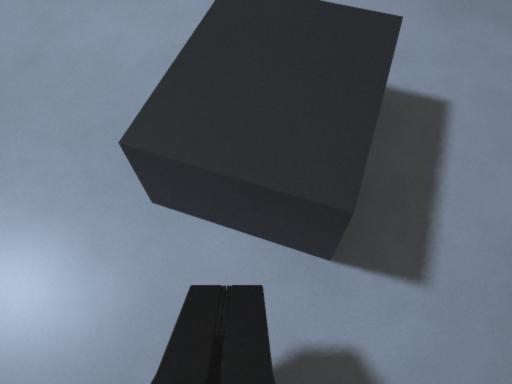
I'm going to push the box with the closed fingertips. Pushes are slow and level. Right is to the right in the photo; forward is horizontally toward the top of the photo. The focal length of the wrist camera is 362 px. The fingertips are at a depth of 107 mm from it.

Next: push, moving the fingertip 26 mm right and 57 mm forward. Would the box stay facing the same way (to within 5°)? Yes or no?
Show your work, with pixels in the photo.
The push goes from (228, 317) to (303, 158).
In the photo, it goes mostly up.
The center of mass is at (275, 111). Projected to the push's height, it's at (275, 93).
The push's line passes right of the center of mass.
Pushing up, right of the center of mass, turns it counterclockwise.
Answer: No

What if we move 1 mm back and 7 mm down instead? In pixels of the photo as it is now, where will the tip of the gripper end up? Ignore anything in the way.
(229, 324)

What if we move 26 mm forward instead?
(231, 235)
